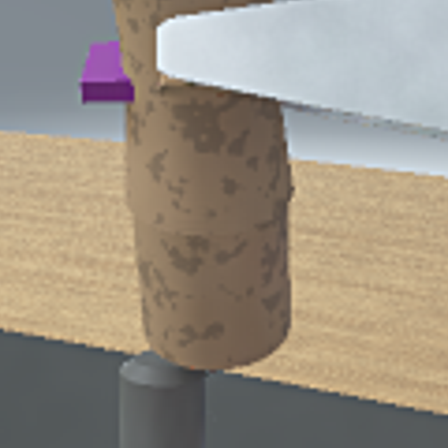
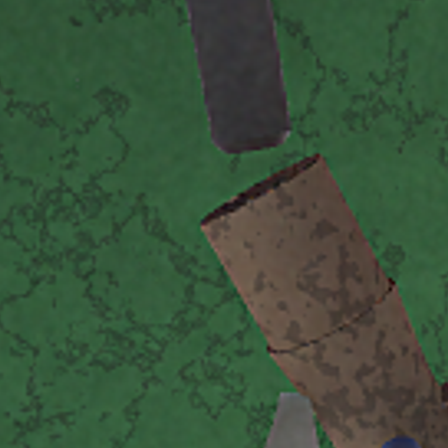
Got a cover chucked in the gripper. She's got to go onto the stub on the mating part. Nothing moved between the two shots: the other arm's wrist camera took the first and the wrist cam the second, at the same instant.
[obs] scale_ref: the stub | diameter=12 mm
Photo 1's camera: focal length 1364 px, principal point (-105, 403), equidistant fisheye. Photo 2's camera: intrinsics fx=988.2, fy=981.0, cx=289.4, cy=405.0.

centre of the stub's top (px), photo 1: (163, 358)
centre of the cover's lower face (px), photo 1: (216, 325)
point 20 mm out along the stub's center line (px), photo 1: (163, 216)
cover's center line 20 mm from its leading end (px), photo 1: (209, 199)
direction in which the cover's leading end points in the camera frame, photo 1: [0.18, 0.77, 0.62]
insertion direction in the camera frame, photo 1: [0.06, 0.93, 0.35]
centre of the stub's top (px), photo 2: (254, 149)
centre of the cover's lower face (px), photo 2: (259, 188)
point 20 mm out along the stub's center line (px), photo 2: (277, 279)
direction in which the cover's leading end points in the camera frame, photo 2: [-0.48, -0.83, -0.29]
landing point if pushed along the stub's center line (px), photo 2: (252, 152)
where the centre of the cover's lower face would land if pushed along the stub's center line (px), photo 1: (216, 361)
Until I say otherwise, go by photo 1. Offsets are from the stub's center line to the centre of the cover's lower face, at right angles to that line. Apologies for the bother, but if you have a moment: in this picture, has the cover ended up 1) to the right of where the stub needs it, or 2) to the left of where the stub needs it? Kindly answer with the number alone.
1
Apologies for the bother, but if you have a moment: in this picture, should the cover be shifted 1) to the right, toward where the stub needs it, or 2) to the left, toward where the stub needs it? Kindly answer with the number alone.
2
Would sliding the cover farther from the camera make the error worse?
No
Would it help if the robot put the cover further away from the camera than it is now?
Yes
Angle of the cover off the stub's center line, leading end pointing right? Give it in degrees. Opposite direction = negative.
3
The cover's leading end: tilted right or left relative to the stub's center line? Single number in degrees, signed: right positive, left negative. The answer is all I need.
3
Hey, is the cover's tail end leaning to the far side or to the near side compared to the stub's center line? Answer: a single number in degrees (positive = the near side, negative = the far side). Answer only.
19
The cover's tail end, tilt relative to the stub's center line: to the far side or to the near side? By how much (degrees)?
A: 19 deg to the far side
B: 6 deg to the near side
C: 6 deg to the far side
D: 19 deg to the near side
D
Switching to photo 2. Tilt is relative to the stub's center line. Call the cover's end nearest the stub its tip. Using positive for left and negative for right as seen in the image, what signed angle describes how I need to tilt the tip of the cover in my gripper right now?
-19°
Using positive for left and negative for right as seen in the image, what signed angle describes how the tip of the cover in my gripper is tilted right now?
19°
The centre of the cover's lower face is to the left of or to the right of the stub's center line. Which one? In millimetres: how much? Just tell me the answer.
0.3 mm left
